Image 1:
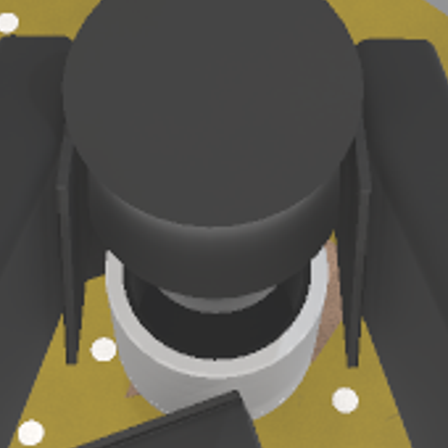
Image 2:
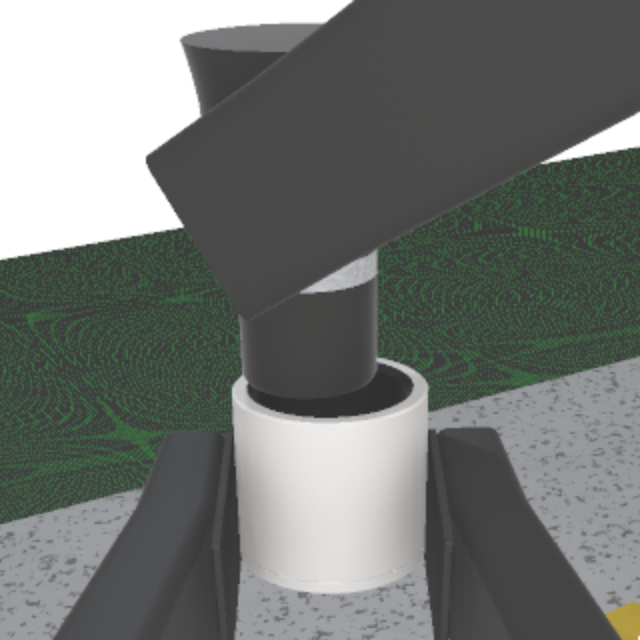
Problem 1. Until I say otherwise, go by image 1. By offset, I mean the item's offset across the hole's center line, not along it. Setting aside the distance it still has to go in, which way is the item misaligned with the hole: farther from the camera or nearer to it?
Farther

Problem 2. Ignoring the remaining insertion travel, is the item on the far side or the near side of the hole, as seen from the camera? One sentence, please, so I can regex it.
It is on the far side.

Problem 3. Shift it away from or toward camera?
Toward
